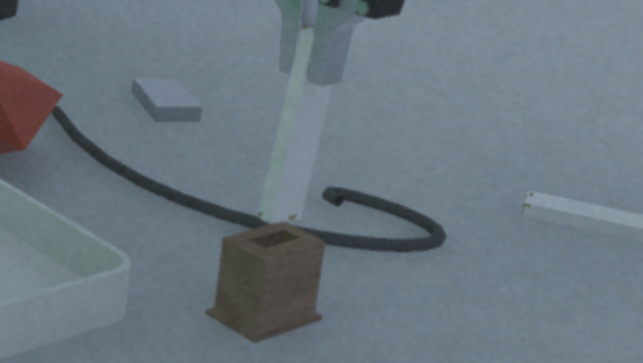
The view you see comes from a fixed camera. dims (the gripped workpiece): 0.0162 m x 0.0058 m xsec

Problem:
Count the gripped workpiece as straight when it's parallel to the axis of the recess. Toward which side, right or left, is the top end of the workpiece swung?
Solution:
right
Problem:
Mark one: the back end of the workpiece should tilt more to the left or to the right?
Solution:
left
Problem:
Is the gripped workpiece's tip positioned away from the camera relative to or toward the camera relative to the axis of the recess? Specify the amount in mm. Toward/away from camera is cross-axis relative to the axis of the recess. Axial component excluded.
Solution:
0.8 mm toward
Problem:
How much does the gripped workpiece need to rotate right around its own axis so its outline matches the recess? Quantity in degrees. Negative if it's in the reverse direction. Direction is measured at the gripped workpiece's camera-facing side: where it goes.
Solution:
-2
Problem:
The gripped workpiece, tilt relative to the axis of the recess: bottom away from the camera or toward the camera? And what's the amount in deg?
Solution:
6° toward
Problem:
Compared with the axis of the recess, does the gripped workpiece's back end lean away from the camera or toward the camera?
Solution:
Away
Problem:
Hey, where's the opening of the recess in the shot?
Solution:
(274, 238)
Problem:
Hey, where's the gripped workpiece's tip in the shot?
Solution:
(278, 220)
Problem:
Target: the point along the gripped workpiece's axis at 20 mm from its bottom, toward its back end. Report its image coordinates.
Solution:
(291, 165)
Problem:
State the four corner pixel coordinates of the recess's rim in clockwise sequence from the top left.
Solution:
(248, 240), (283, 229), (300, 237), (264, 248)
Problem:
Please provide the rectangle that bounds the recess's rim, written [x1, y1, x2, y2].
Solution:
[248, 229, 300, 248]
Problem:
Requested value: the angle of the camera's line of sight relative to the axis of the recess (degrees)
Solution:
66
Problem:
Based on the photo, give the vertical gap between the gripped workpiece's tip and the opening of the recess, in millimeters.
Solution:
7.5
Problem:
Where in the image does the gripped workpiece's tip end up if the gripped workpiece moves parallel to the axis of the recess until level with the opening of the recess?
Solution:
(275, 240)
